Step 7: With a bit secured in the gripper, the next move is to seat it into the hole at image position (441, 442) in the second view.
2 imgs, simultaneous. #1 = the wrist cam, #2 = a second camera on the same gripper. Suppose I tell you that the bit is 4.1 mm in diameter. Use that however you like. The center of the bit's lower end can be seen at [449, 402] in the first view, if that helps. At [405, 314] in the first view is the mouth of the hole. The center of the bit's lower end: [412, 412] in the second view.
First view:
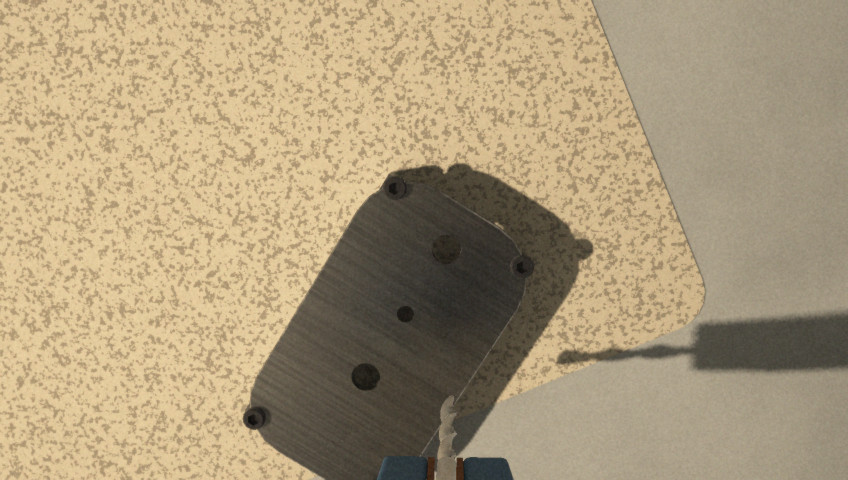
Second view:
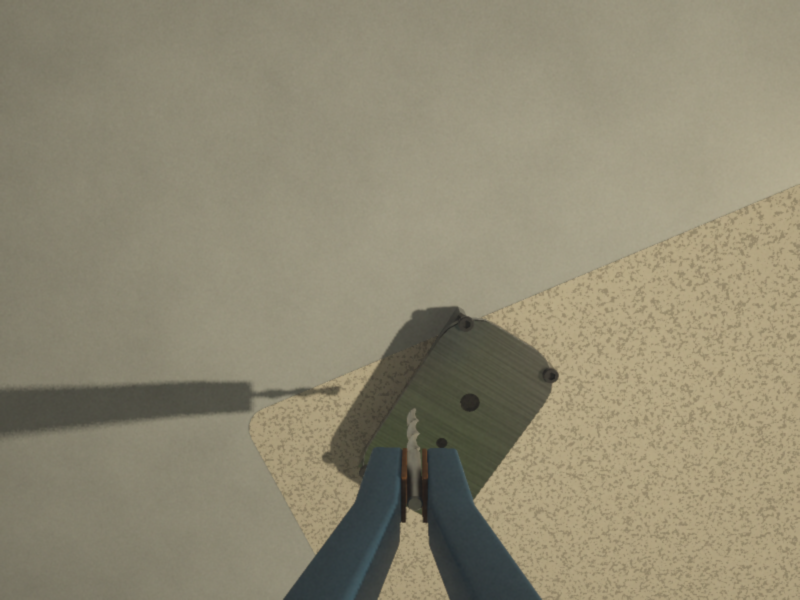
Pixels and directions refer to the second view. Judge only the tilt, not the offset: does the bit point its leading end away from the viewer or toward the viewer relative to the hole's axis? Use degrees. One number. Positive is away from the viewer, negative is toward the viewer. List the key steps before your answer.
If it were straight, the bit would be seen about 25° from end-on
It's seen about 23° from end-on
Its tail end leans 25 - 23 = 2° toward the viewer, so its leading end points away from the viewer
=> 2

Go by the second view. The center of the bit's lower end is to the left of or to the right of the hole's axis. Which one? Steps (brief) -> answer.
Leading end at [412, 412], hole at [441, 442]
Gap along the axis ≈ 13.3 mm
Pushed straight in, it lands at [412, 398]
Its miss has a component of 26.3 px to the left
Scale that way ≈ 2.51 px/mm
Offset = 26.3 / 2.51 = 10.5 mm
=> left

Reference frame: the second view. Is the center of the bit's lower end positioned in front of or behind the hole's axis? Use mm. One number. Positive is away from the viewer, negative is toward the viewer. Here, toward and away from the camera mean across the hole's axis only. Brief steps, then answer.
The second view: leading end at [412, 412], hole at [441, 442]
The first view: leading end at [449, 402], hole at [405, 314]
Let g be the gap along the axis, d the offset away from the second view's camera, and s the offset to the right in the second view
s ≈ -10.5 mm
In the second view it looks -11.5 mm out along the axis: 0.48 g + 0.88 d + 0.05 s = -11.5
In the first view it looks 18.7 mm out along the axis: 0.26 g - 0.92 d + 0.29 s = 18.7
Solving: g = 13.5 mm, d = -19.8 mm
=> -19.8

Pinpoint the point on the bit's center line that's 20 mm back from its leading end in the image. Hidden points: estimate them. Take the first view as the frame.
[447, 439]

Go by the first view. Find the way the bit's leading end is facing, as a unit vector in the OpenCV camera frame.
[0.05, -0.18, 0.98]

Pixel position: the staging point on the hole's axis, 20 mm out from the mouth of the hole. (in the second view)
[444, 470]

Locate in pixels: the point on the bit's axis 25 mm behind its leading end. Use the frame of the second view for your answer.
[413, 444]

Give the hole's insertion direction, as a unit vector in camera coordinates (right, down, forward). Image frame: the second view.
[0.03, -0.21, 0.98]

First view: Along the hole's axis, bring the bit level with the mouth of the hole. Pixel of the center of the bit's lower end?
[449, 384]
